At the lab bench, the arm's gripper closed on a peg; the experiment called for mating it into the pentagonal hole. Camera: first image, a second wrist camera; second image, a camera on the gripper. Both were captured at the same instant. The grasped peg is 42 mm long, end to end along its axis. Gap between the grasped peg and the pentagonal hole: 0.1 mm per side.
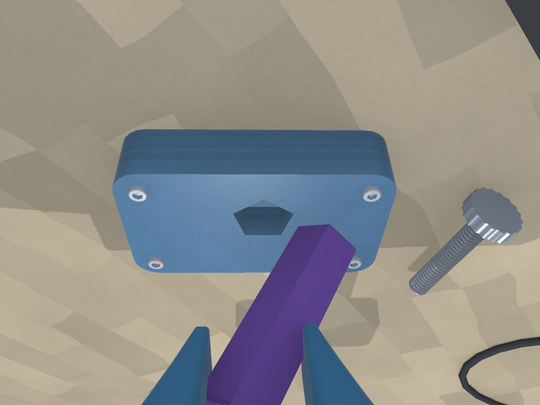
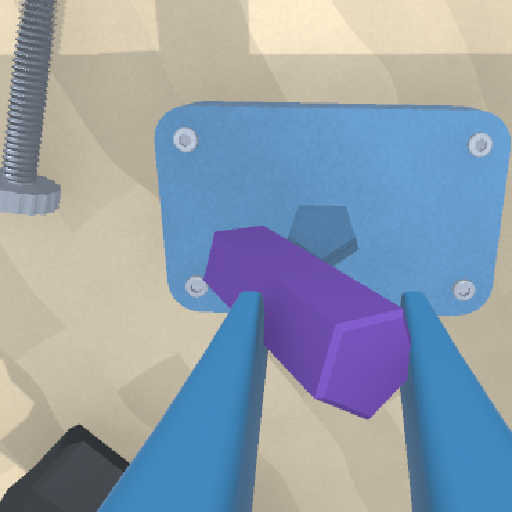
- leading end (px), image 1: (327, 241)
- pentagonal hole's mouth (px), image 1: (263, 219)
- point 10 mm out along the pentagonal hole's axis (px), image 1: (263, 256)
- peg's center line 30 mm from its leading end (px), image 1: (262, 360)
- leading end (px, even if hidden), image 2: (240, 260)
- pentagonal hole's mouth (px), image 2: (321, 237)
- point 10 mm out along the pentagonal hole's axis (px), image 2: (321, 254)
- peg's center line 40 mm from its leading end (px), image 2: (365, 361)
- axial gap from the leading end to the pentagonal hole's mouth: 8 mm
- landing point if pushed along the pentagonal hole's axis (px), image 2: (246, 246)
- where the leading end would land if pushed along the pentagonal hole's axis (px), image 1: (324, 214)
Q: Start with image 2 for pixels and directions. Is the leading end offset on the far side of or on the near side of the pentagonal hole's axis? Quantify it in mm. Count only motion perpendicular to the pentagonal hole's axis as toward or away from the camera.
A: far side, 5 mm
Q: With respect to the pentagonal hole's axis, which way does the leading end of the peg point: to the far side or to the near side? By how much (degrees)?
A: far side, 9°
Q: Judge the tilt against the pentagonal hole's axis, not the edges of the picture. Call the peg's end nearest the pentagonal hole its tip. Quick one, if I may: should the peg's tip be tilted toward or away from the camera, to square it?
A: Toward
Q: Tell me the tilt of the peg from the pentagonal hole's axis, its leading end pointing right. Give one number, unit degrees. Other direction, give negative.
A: -27
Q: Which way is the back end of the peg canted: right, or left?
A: It's canted right.
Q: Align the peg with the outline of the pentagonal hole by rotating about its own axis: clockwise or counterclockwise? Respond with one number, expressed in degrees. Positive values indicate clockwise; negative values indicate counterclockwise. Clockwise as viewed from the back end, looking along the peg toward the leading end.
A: +1
